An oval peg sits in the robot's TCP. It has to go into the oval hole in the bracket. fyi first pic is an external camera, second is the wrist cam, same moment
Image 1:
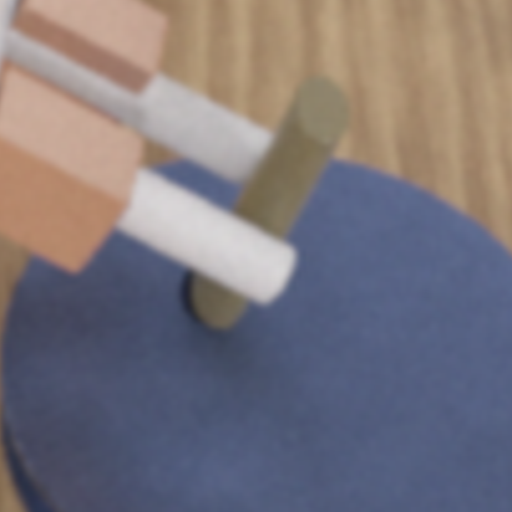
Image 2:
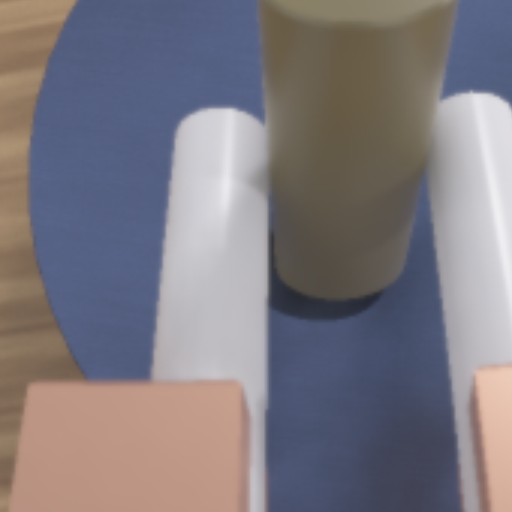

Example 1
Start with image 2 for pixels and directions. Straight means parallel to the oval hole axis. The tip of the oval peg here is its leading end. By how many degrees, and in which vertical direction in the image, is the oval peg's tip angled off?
16° down
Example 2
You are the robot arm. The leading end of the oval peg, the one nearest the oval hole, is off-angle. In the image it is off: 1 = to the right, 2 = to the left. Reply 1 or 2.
1
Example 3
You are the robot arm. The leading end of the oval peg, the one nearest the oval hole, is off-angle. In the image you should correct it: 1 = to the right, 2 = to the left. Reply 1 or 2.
2
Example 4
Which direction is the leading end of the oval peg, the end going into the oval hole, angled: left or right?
right
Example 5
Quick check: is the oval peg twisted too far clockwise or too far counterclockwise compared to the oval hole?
counterclockwise
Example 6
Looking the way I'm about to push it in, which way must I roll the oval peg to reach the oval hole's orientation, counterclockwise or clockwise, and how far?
Clockwise, 10°.
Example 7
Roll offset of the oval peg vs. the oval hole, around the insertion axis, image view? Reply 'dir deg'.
ccw 10
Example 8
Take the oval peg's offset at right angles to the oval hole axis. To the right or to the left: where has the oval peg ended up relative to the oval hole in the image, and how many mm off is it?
To the right, 4 mm
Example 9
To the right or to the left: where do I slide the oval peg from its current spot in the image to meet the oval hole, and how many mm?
To the left, 4 mm
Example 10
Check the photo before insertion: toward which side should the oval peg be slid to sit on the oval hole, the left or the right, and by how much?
The left, 4 mm
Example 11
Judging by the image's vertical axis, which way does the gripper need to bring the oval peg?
Down
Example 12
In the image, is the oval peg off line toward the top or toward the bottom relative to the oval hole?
Toward the top
